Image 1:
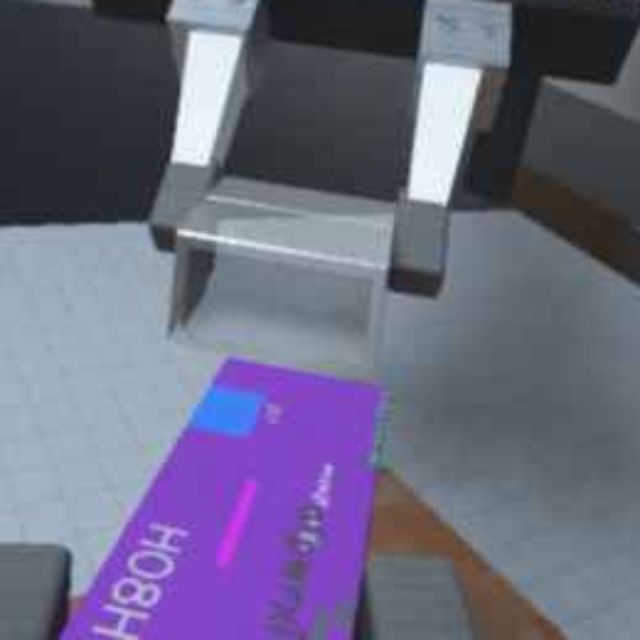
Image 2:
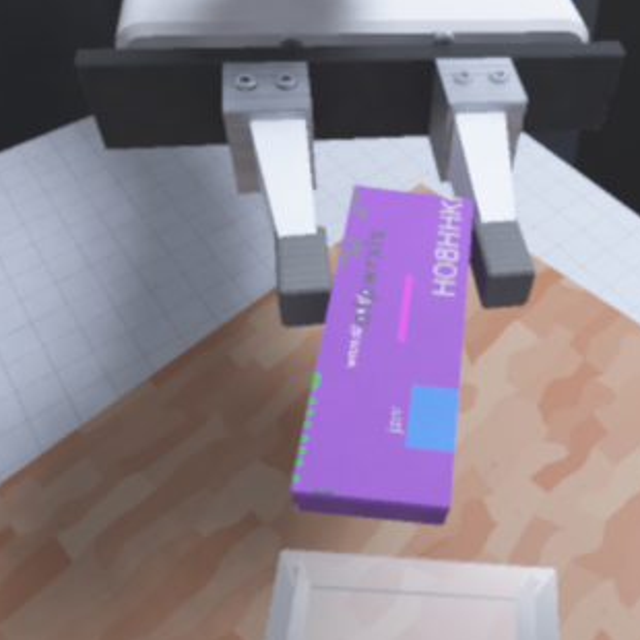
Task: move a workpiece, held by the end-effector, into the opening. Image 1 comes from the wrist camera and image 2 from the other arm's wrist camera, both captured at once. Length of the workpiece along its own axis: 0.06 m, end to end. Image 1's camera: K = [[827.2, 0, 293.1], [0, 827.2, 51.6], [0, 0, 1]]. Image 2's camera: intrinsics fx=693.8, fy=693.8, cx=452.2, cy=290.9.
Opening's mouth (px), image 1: (274, 306)
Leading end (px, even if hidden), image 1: (304, 399)
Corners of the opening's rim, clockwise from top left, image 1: (188, 246), (372, 278), (360, 366), (180, 332)
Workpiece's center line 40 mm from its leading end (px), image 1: (230, 610)
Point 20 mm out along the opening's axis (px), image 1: (246, 373)
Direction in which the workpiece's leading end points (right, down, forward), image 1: [0.18, -0.08, 0.98]
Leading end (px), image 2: (370, 511)
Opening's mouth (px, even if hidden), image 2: (415, 577)
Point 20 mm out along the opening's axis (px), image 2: (425, 436)
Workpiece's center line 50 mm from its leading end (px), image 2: (407, 245)
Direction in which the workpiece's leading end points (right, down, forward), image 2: [-0.07, 0.83, -0.56]
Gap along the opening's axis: 11.0 mm
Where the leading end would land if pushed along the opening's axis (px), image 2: (361, 589)
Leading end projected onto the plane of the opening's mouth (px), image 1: (314, 360)
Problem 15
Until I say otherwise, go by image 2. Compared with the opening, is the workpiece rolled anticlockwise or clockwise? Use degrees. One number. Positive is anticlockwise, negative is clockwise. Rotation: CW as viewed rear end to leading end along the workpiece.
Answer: 1
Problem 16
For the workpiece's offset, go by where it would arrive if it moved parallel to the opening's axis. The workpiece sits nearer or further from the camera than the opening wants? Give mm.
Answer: Further, 7.6 mm.
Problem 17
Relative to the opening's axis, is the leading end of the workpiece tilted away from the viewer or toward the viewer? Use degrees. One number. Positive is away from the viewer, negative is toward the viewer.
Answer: 3
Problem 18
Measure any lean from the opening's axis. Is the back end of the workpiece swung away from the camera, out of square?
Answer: No
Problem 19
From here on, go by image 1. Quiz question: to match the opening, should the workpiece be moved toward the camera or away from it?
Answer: Toward it
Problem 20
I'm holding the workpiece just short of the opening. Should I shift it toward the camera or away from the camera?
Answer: I should shift it toward the camera.
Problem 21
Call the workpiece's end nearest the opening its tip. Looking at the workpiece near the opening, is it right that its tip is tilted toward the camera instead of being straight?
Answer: No
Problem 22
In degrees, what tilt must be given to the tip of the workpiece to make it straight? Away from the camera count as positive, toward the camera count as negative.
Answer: -3°
